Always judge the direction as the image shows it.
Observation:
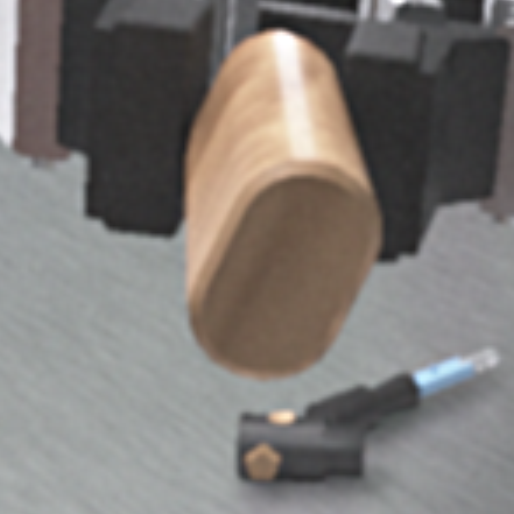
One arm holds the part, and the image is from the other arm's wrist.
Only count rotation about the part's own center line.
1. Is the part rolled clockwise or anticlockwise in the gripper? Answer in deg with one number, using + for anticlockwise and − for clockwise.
-20

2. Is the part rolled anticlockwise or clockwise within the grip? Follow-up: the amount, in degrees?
Clockwise, 20°

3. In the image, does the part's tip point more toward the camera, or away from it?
Toward
